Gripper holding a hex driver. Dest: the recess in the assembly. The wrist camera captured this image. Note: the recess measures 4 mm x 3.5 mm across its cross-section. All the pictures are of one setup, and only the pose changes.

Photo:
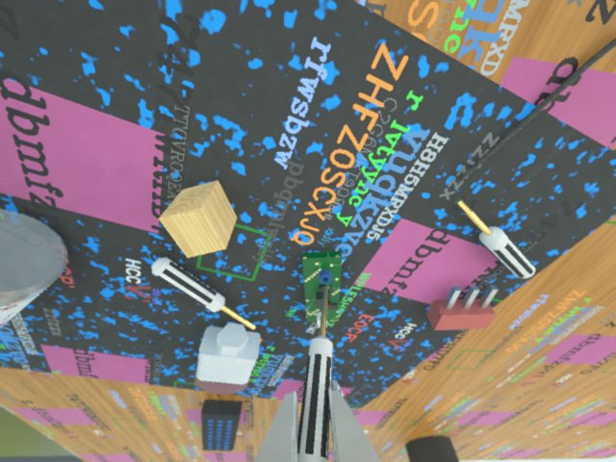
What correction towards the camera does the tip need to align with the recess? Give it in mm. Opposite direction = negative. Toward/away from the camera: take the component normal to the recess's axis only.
4
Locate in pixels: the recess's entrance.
(325, 279)

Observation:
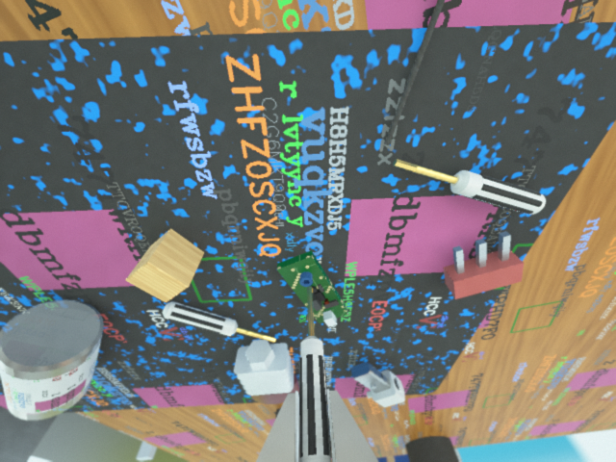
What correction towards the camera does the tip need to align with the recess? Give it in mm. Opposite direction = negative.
4
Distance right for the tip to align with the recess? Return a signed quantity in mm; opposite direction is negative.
-2
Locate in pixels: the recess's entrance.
(306, 282)

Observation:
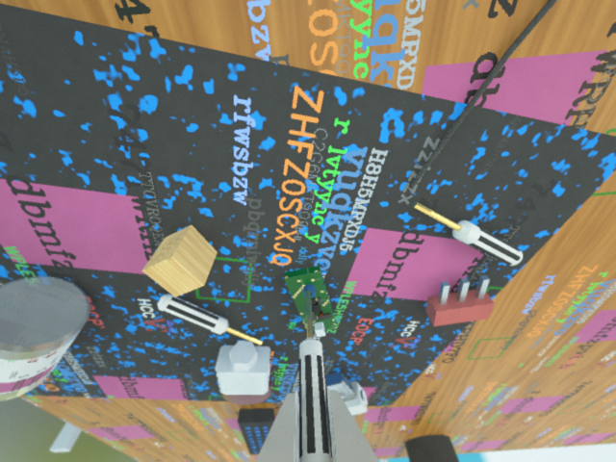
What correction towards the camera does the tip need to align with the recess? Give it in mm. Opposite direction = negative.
-6
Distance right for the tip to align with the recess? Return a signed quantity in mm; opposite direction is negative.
1
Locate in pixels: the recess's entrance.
(309, 294)

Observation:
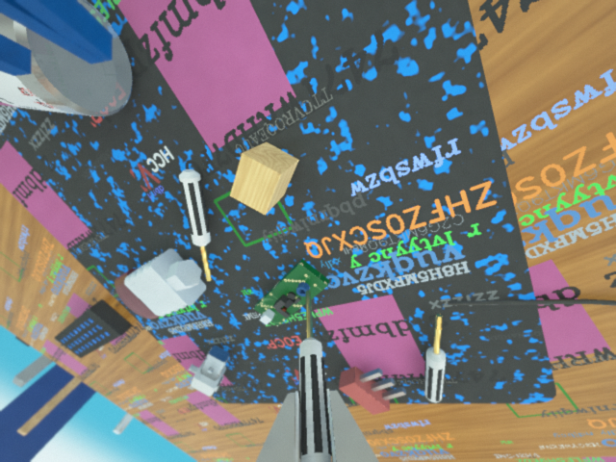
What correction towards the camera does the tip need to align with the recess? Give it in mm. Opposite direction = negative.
-5
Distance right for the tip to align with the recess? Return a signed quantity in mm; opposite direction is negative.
-3
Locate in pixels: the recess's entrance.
(301, 291)

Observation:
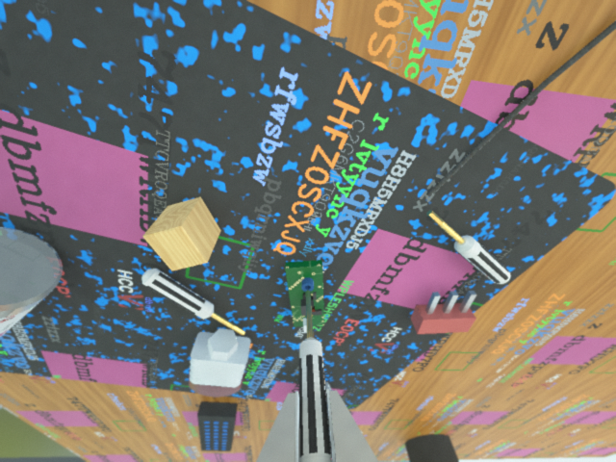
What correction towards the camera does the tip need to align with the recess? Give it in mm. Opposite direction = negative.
0
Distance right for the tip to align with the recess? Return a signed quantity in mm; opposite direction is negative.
0
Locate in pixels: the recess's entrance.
(307, 287)

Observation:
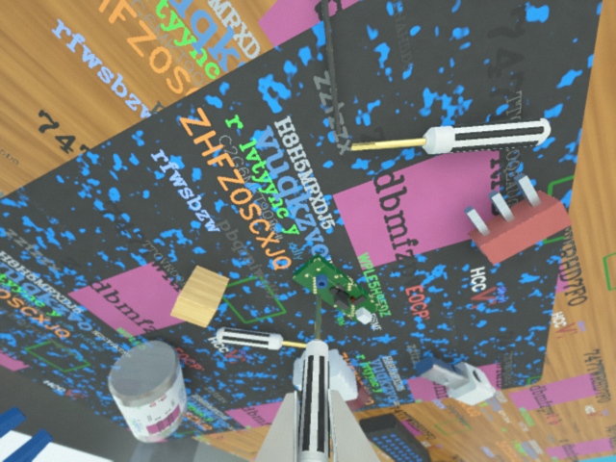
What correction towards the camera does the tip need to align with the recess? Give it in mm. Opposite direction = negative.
6
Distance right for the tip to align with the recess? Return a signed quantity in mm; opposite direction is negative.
2
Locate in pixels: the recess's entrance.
(321, 284)

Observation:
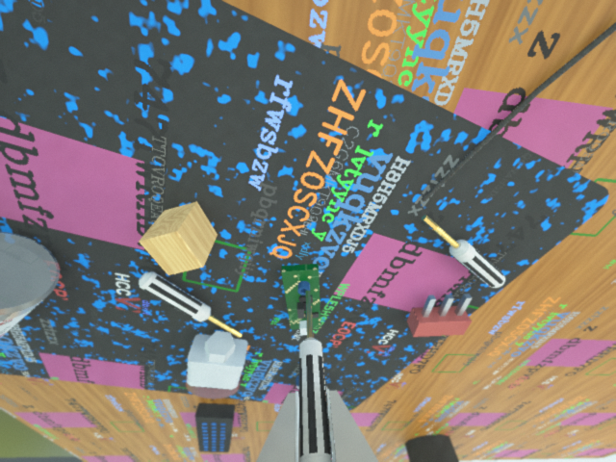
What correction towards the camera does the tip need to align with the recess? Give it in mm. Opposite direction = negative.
-2
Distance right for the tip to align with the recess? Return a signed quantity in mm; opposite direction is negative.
-2
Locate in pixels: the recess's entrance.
(304, 291)

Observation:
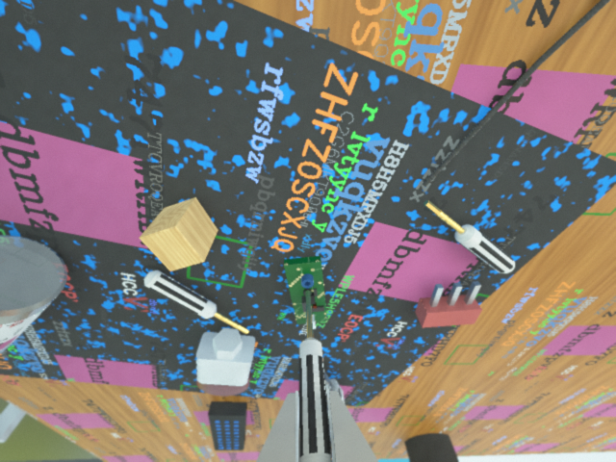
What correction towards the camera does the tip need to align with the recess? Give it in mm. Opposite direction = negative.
2
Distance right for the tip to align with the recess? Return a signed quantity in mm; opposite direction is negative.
0
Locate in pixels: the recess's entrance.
(307, 284)
